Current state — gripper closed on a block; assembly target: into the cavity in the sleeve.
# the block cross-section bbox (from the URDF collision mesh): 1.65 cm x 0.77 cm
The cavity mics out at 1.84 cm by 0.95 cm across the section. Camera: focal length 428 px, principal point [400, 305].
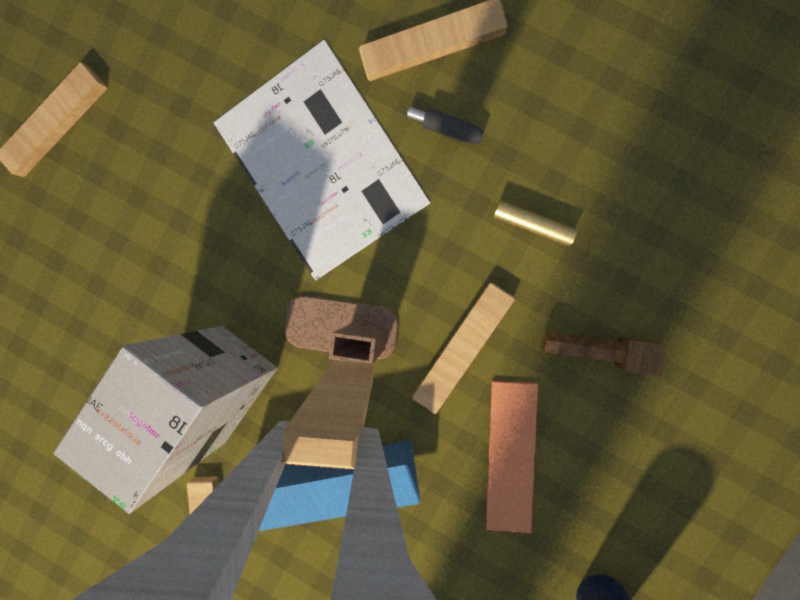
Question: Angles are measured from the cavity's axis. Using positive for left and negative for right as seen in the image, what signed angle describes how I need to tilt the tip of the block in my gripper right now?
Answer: -6.5°

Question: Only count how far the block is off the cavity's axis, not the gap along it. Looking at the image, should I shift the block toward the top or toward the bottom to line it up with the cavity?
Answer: Shift it toward the top of the image.

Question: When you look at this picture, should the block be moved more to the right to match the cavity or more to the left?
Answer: left
